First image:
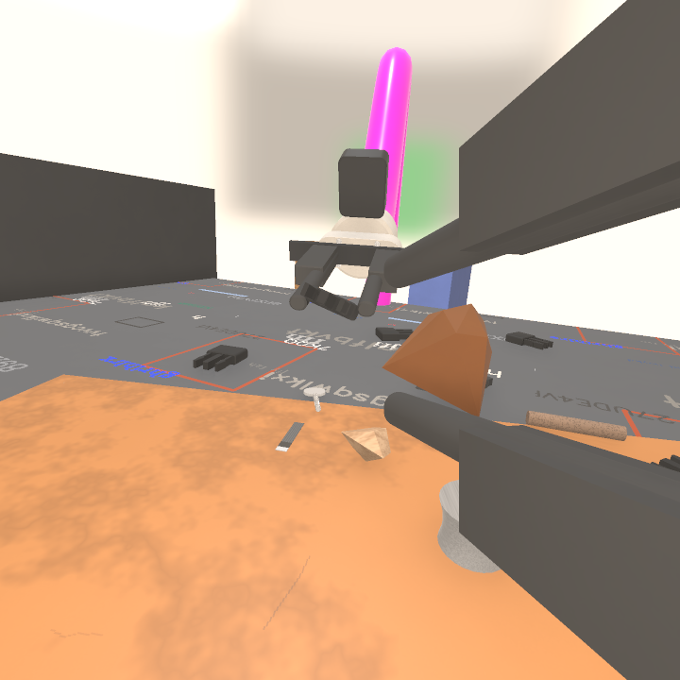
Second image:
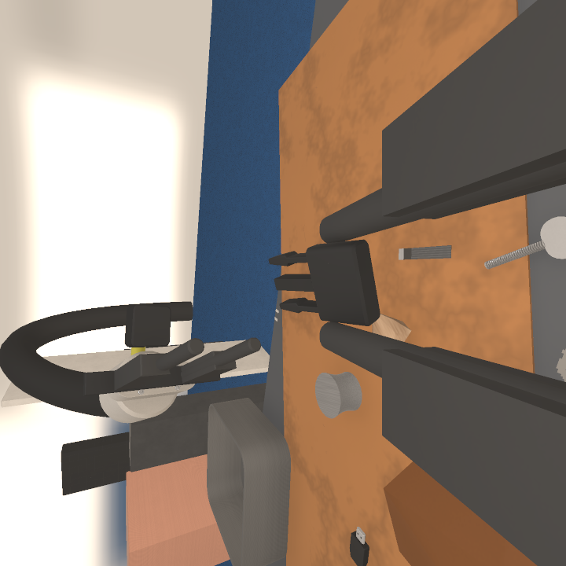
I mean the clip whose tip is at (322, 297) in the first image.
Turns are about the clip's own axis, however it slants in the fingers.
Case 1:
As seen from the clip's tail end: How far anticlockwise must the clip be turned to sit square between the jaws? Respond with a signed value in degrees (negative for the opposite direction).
-18.5
